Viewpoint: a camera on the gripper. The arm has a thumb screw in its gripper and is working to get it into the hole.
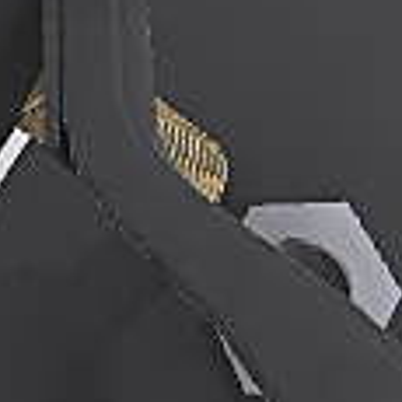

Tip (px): (189, 178)
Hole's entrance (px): (298, 294)
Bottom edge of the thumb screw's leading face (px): (192, 221)
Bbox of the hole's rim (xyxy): [249, 242, 348, 349]
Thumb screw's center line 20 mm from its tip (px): (96, 115)
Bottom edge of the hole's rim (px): (303, 349)
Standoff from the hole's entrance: 1.3 mm
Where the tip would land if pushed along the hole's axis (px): (193, 182)
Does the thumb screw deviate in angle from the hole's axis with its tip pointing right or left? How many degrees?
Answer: 8 degrees right
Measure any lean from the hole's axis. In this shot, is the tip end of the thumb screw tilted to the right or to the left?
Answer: It's tilted to the right.
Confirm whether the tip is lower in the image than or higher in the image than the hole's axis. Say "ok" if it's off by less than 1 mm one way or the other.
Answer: Higher
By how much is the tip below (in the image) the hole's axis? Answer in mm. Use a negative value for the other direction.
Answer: -13.3
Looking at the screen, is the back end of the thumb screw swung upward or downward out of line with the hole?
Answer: downward
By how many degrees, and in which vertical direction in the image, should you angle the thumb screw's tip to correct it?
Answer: 2° down
